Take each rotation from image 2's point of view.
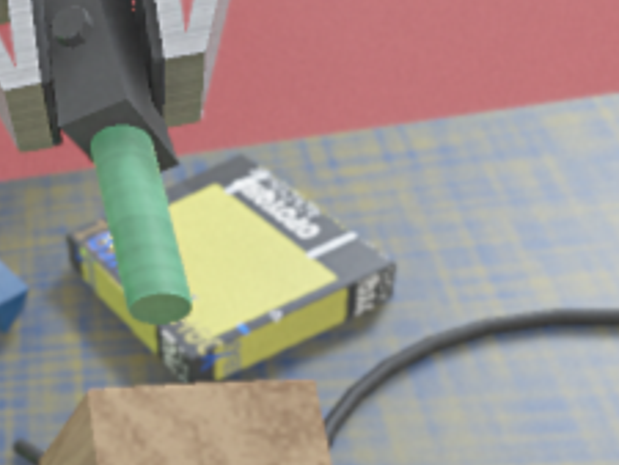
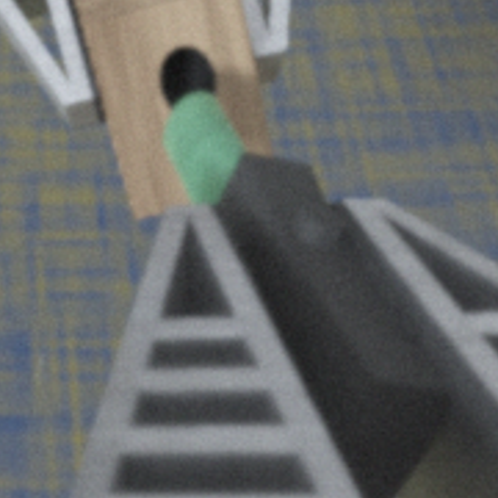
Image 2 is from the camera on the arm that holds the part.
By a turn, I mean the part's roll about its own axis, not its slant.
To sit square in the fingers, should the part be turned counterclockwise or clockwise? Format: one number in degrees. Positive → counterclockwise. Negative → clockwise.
17.8
